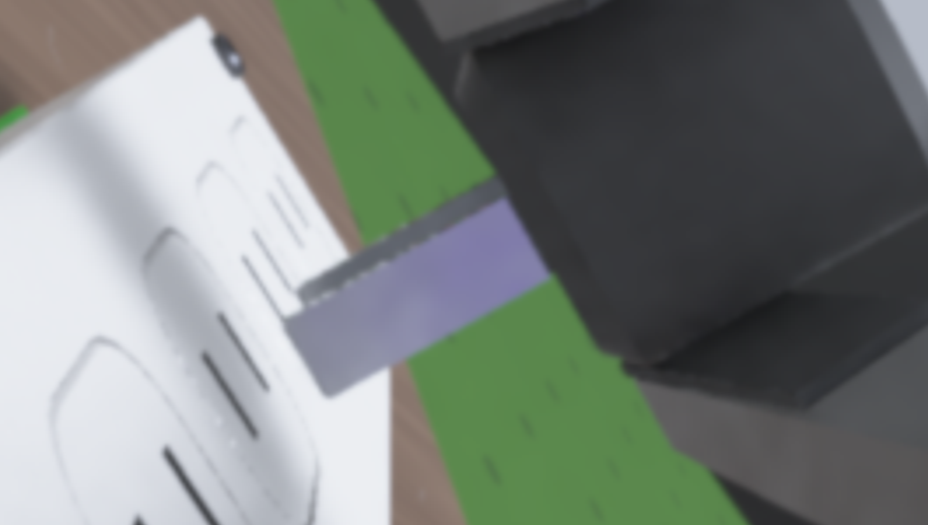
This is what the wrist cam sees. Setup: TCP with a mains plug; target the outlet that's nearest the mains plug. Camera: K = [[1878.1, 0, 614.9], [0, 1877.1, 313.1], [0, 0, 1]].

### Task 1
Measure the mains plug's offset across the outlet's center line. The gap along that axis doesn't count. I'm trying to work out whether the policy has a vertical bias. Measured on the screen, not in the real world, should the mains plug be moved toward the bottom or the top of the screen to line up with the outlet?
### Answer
Top
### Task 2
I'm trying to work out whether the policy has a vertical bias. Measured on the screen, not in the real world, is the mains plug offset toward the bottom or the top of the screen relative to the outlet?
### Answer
Bottom
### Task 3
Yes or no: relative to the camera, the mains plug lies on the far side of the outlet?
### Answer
No
